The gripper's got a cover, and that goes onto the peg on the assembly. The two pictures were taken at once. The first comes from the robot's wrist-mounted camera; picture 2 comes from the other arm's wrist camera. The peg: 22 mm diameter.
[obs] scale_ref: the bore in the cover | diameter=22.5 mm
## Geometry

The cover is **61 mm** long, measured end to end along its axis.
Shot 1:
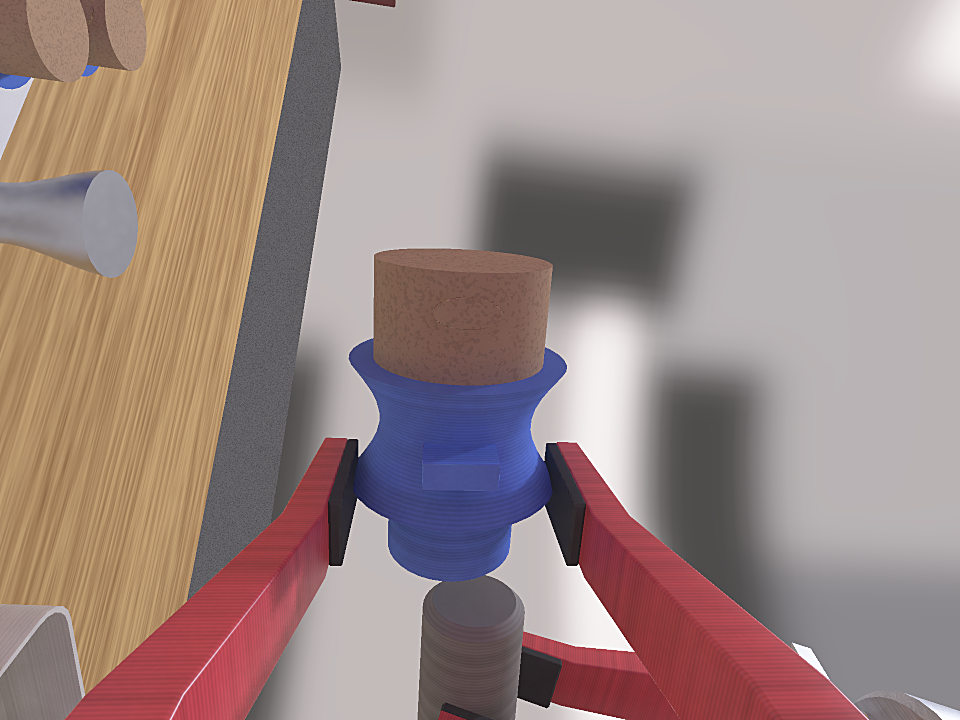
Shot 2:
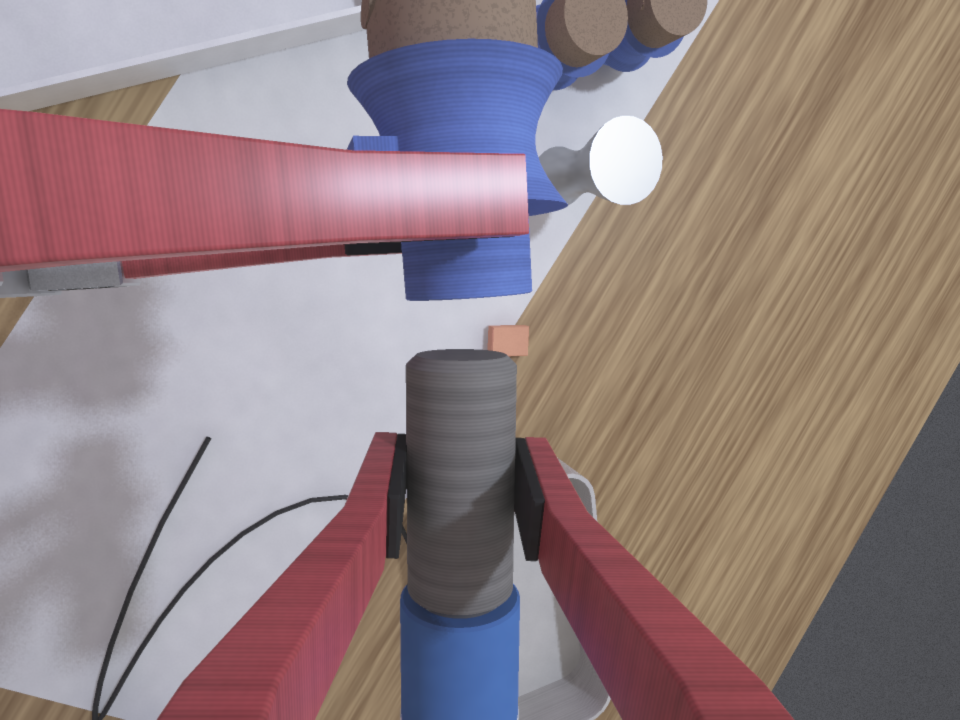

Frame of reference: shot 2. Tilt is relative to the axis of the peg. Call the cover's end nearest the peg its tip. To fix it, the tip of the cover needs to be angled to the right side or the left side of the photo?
It needs to be angled to the left side.

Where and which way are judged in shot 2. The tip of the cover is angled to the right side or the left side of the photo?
It is angled to the right side.

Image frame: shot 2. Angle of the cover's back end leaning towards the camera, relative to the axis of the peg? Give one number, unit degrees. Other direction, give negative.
+1

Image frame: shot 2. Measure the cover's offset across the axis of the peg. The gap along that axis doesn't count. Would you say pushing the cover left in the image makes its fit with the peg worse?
No

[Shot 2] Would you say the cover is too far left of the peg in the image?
No

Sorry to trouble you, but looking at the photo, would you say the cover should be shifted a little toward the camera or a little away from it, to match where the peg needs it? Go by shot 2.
toward
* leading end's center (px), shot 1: (449, 541)
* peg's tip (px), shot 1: (474, 598)
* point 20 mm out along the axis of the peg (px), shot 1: (480, 513)
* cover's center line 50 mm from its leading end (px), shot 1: (460, 315)
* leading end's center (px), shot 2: (469, 295)
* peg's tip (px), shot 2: (461, 354)
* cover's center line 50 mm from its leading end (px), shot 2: (452, 38)
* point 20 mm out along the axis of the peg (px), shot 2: (461, 252)
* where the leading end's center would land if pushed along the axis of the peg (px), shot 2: (468, 350)
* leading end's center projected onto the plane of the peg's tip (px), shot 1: (446, 588)

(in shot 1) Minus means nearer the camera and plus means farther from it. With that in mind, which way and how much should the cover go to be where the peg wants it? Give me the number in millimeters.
-2.9 mm
